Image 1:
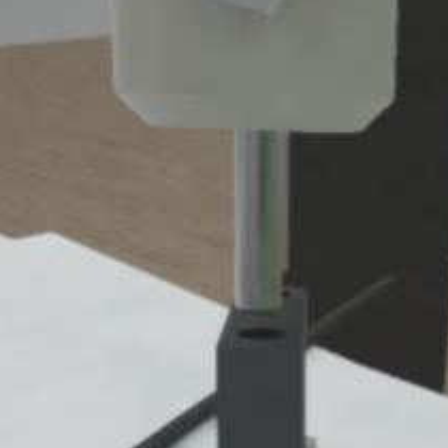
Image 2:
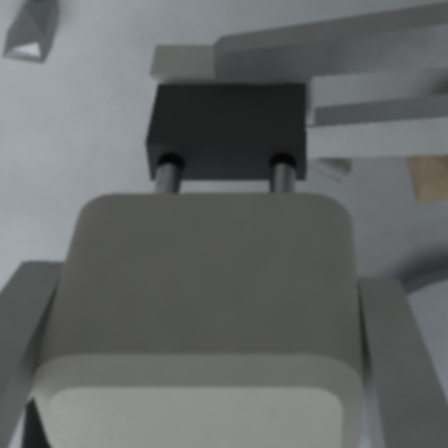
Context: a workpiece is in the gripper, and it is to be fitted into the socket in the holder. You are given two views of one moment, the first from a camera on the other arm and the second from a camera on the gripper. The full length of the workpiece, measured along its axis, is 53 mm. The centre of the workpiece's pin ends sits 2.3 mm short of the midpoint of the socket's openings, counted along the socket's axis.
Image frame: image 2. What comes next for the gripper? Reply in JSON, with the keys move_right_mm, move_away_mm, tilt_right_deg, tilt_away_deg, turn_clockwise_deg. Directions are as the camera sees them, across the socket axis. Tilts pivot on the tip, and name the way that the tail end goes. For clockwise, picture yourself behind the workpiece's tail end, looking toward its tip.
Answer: {"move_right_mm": 0.0, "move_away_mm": -0.2, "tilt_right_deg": 0, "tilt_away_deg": 0, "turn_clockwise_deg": 0}
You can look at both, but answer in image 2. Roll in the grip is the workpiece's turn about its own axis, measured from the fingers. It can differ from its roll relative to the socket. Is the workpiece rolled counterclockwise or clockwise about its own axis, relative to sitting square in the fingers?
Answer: Counterclockwise
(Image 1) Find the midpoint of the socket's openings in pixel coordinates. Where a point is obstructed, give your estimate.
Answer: [265, 312]
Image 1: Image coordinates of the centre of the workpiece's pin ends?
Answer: [263, 290]
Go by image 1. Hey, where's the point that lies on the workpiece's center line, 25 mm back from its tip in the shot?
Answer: [263, 39]
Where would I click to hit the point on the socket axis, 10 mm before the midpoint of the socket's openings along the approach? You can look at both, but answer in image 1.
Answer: [265, 216]
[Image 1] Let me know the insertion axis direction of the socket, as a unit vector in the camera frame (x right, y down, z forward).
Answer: [-0.03, 0.95, 0.31]
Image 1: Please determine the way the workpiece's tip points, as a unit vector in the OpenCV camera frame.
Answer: [-0.04, 0.95, 0.31]
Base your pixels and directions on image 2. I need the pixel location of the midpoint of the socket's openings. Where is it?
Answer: [227, 163]
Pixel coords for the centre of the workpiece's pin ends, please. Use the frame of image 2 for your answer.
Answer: [226, 172]
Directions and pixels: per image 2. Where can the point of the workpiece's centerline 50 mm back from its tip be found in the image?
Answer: [201, 413]
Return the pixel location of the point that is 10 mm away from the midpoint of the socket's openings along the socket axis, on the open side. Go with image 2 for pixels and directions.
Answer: [223, 201]
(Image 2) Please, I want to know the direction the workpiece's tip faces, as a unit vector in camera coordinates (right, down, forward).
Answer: [0.00, -0.68, 0.73]
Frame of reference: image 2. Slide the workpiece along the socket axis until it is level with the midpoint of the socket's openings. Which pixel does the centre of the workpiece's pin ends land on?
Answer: [227, 164]
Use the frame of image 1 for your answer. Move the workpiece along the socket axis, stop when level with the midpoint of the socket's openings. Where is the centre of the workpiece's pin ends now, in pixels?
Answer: [264, 312]
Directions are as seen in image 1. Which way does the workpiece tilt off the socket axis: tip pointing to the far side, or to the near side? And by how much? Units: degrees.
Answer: 0 degrees
